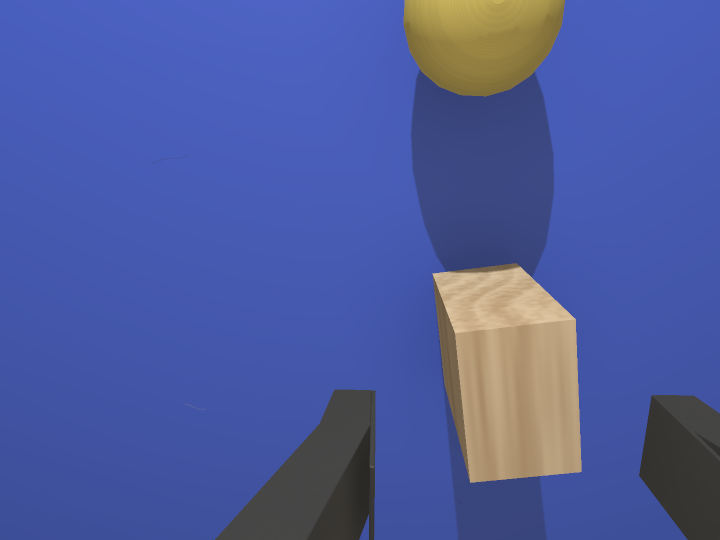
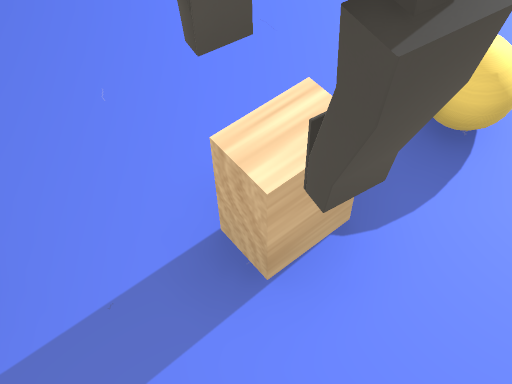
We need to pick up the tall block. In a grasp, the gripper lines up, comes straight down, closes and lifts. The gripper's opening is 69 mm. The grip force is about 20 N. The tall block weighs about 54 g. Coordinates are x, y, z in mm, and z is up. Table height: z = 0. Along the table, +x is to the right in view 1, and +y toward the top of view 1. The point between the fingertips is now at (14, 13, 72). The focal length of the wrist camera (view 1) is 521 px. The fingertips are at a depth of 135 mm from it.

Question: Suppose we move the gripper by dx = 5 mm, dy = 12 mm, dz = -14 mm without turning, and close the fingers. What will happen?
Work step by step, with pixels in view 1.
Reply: Open fingertips: (395, 365) and (646, 369)
Their height above the table: 58 mm
Way in: clear.
The fingers overlap it by 3 mm from their tips.
Width at the pads: 34 mm
Once gripped, the pads press on it head-on.
Weight: about 54 g
Center of mass: (496, 358), 10 mm horizontally from the middle of where it's gripped
The pads can hold that.
Answer: It's held firmly, and lifts cleanly.

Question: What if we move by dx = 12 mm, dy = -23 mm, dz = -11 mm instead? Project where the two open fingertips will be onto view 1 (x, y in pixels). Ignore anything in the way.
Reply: (416, 481) and (656, 487)

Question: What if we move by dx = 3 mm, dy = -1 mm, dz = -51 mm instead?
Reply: (384, 354) and (581, 357)

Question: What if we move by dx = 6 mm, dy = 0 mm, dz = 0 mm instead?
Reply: (399, 431) and (669, 436)
